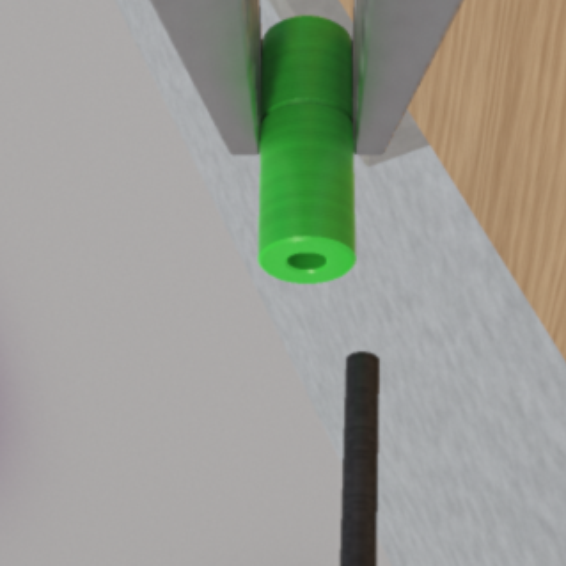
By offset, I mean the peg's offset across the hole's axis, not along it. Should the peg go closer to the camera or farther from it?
Closer

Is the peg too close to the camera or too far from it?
Too far

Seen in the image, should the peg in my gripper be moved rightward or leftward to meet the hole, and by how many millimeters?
Leftward, 6.6 mm

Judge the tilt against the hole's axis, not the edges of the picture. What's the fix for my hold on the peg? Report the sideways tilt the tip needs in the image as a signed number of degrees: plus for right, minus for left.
-2.4°

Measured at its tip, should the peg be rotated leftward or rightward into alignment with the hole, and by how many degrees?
Leftward, 2.4°

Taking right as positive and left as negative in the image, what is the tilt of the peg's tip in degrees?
2.4°
